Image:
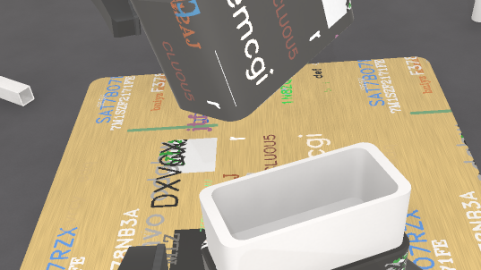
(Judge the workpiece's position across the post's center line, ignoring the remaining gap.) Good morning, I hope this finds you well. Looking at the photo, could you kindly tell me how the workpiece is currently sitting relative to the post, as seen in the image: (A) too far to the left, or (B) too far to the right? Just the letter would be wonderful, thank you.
A
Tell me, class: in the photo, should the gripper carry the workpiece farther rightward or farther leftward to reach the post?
It should carry it farther rightward.
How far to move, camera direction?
39.9 mm toward the camera.
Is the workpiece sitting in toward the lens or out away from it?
out
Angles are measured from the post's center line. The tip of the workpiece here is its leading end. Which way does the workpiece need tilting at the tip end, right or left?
Left
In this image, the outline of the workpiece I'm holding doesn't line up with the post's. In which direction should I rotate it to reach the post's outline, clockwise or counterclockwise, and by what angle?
Clockwise, 27.3°.
